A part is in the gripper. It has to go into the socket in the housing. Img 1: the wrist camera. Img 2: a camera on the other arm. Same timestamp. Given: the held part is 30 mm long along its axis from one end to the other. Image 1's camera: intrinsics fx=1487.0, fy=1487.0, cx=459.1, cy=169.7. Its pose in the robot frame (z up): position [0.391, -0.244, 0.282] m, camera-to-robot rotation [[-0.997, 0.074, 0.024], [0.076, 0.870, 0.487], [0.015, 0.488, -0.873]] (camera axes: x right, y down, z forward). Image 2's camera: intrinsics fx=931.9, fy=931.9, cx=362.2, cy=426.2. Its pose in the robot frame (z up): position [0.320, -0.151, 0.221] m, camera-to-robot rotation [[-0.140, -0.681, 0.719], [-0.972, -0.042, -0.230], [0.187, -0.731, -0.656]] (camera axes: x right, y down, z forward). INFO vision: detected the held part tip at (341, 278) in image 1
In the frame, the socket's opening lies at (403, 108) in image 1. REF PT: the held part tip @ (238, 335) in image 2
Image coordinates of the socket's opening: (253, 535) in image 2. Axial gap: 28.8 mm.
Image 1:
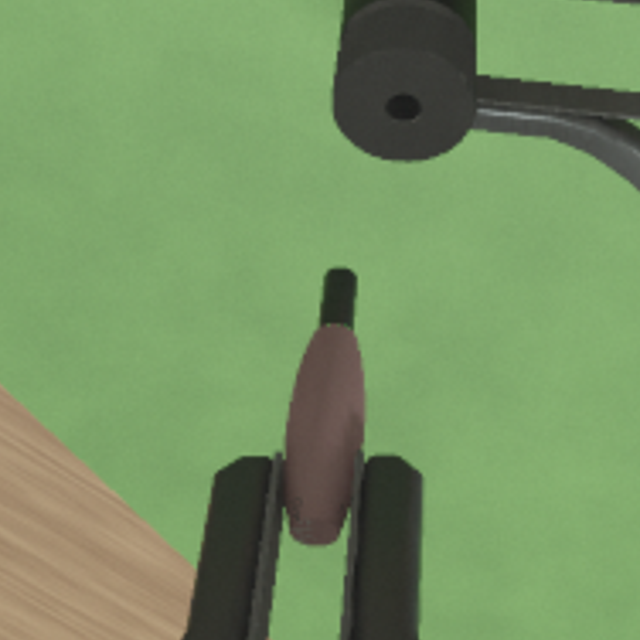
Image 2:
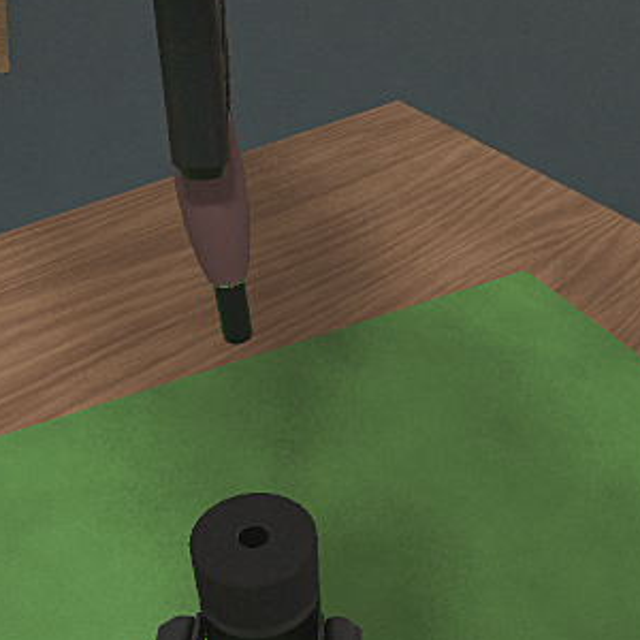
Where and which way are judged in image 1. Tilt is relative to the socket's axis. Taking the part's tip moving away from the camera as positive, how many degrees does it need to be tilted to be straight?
3°

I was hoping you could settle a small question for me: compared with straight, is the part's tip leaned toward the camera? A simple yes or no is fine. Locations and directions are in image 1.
Yes

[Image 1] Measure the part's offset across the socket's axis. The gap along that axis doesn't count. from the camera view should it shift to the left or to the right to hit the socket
to the right

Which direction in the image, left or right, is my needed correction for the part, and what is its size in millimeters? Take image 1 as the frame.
Right, 5.1 mm
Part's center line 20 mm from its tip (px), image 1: (324, 438)
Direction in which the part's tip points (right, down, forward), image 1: [0.02, -0.69, 0.73]
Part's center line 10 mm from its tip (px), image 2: (224, 261)
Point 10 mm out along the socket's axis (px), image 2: (246, 481)
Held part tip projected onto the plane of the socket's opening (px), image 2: (257, 507)
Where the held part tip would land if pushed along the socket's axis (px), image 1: (359, 105)

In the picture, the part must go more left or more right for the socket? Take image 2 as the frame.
More left
